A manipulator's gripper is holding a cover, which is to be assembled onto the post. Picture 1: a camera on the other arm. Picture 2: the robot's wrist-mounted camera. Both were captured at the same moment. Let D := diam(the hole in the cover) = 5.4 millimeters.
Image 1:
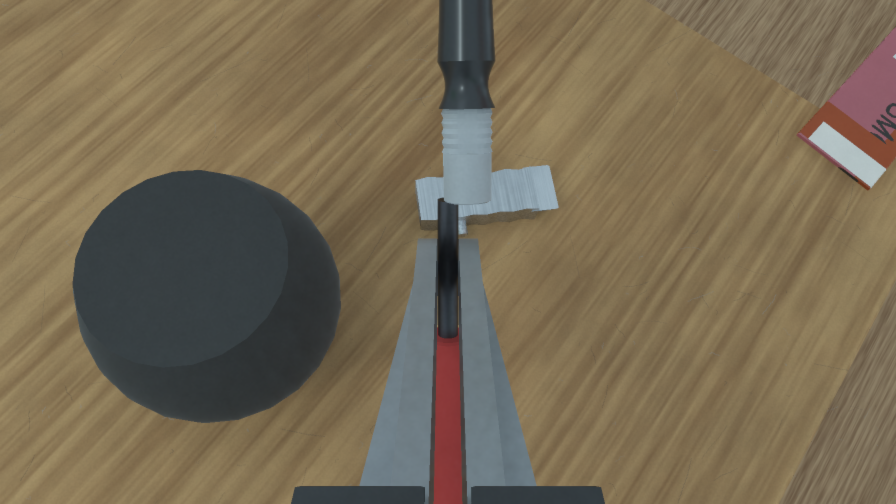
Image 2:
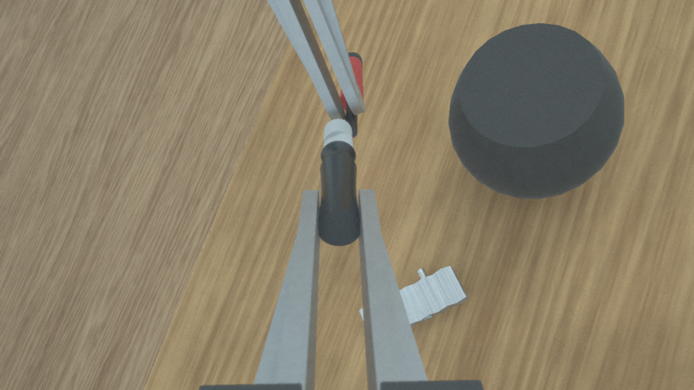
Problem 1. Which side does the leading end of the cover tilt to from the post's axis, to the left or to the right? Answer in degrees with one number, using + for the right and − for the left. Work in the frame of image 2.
-2

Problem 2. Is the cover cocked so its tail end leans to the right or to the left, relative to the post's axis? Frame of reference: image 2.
right

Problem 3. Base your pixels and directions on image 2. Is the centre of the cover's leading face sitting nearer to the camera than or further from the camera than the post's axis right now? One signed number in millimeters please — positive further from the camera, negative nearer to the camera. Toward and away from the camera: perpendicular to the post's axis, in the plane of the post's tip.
-0.3

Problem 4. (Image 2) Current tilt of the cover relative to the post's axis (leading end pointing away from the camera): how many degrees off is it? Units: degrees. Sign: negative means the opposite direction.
-2
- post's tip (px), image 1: [447, 199]
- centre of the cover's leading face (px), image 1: [467, 200]
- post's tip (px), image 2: [351, 132]
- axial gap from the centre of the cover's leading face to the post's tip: 0.4 mm
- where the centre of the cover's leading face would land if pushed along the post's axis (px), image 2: [338, 130]
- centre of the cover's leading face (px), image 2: [338, 131]
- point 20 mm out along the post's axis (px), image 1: [447, 114]
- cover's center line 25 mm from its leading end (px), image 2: [338, 161]
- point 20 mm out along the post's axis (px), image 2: [350, 154]

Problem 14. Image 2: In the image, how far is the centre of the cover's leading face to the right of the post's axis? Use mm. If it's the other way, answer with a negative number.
-5.4

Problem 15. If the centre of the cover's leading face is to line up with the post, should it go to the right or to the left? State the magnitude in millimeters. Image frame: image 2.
right, 5.4 mm
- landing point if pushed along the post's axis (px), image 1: [467, 202]
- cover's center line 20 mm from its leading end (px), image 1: [466, 113]
